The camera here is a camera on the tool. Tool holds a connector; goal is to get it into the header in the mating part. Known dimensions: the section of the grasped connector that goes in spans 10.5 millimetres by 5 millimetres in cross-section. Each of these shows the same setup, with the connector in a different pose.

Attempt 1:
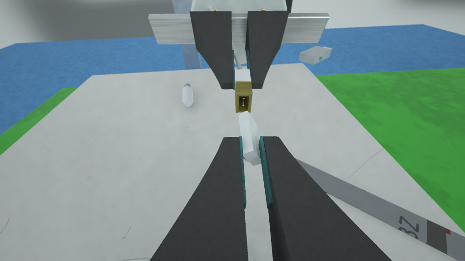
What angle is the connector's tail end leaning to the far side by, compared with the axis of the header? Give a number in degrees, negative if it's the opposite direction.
0.3
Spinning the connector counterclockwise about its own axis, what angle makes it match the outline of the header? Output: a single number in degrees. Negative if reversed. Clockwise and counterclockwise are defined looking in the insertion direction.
-29.6
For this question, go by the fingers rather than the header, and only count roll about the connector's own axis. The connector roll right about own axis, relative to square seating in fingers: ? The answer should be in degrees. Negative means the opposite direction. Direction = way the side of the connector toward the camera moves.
-29.6
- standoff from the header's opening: 1.01 cm

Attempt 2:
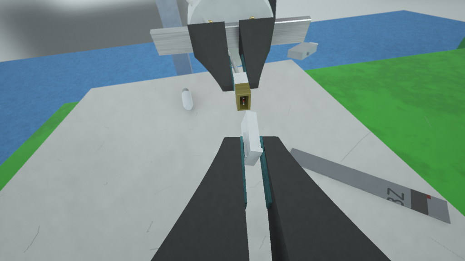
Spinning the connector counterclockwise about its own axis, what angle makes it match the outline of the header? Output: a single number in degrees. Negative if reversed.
15.6
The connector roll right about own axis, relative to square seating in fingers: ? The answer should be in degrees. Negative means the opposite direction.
13.2
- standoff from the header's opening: 2.26 cm

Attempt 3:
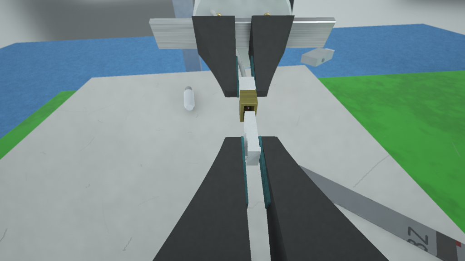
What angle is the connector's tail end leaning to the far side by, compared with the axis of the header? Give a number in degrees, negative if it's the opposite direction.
0.0
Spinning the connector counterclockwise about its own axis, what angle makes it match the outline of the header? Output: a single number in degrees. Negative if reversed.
0.0
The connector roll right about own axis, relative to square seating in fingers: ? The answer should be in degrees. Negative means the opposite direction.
0.0
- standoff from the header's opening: 0.34 cm

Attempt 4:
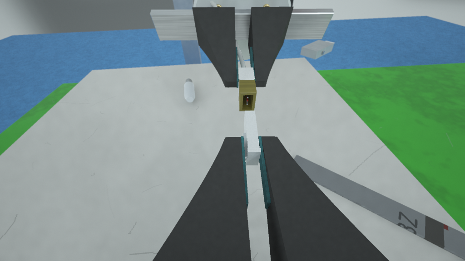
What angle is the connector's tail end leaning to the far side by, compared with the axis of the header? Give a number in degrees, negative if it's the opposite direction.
0.0
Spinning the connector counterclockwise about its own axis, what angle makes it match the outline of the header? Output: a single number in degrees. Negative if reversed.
0.0
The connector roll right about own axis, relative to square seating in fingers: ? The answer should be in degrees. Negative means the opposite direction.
0.0
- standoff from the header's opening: 1.09 cm

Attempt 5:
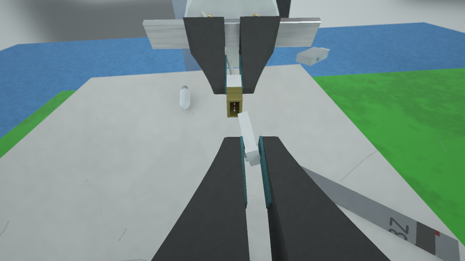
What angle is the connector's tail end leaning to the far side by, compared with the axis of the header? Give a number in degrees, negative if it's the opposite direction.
-1.2
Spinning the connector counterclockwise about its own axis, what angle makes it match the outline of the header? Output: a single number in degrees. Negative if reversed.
-15.4
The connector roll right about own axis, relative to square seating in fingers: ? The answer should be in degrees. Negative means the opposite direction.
-15.9
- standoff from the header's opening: 0.98 cm

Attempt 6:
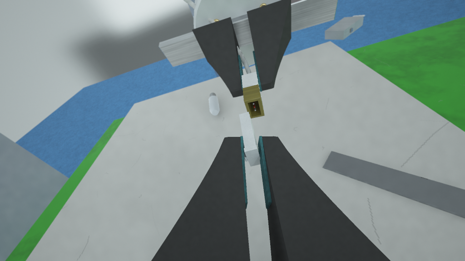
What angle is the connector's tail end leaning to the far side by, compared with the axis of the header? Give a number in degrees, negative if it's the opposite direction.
-3.7
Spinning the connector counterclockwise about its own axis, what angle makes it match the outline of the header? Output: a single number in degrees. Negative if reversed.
-0.1
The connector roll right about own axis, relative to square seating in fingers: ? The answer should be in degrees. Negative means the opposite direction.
-16.6
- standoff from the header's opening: 0.60 cm

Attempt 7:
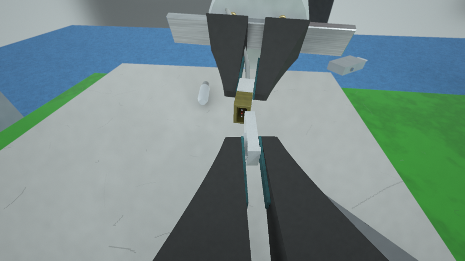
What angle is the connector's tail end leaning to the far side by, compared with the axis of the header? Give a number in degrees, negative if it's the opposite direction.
-1.3
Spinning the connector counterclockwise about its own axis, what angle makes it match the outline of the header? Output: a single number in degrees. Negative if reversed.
0.0
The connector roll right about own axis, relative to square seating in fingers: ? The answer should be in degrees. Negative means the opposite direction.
0.0
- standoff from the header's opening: 0.16 cm

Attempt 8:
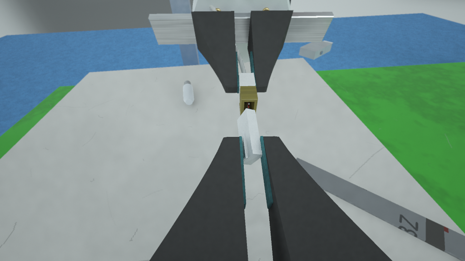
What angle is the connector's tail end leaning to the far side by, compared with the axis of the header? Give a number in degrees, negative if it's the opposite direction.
6.6
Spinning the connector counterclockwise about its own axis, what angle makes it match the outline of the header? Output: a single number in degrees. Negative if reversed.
22.9
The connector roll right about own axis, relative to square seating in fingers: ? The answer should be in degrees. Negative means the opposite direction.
23.1
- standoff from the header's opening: 0.74 cm
